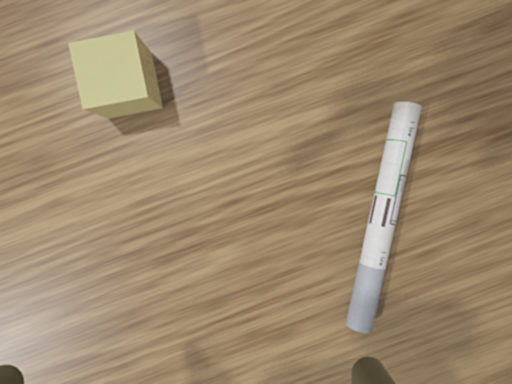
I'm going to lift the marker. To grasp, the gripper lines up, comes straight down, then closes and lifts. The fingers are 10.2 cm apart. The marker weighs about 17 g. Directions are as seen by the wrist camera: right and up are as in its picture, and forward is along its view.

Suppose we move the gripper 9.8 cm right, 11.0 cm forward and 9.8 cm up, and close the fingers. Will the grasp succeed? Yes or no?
Yes

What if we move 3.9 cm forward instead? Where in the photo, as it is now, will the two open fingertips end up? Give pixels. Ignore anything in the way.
(85, 334) and (326, 329)

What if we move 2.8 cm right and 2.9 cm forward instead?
(144, 344) and (401, 339)
